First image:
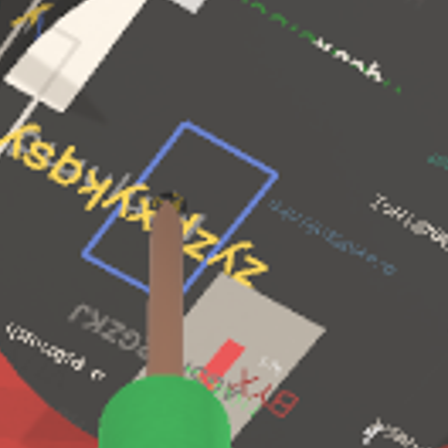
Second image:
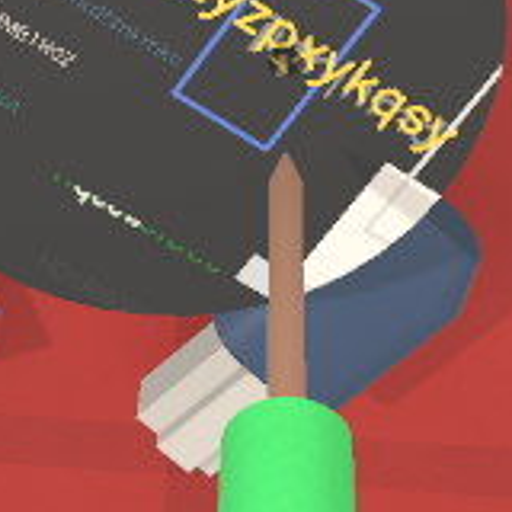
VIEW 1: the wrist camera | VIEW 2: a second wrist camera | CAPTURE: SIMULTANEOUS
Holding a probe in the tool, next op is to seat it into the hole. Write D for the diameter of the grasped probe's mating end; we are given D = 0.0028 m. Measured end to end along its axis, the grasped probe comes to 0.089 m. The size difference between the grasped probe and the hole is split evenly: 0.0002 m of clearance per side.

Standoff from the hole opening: 7.2 mm
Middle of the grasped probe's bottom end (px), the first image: (166, 201)
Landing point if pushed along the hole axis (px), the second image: (285, 115)
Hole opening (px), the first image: (169, 206)
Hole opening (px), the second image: (284, 61)
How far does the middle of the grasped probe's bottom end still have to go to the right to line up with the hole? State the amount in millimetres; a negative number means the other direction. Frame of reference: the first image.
0.2
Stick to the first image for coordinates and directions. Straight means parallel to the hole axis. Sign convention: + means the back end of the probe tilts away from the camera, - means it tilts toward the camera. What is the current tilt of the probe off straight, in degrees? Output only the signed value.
-7
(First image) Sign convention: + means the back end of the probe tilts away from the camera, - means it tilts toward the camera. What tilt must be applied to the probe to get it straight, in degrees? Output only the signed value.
+7
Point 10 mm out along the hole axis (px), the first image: (169, 272)
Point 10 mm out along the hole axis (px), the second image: (284, 114)
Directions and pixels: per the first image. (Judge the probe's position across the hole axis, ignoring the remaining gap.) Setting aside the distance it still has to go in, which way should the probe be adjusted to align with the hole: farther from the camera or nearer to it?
Farther
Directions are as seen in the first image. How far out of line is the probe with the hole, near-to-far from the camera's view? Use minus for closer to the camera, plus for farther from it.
-5.4 mm
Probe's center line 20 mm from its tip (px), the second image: (285, 308)
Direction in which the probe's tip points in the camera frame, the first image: [0.01, -0.26, 0.97]
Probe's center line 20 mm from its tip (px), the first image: (165, 323)
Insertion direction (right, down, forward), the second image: [0.00, -0.43, 0.90]
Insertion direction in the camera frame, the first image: [0.00, -0.38, 0.93]
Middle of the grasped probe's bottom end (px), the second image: (285, 154)
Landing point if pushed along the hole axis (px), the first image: (166, 156)
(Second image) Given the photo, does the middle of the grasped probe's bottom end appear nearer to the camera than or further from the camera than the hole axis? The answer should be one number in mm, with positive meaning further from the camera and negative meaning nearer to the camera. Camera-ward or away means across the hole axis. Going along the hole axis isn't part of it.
5.5
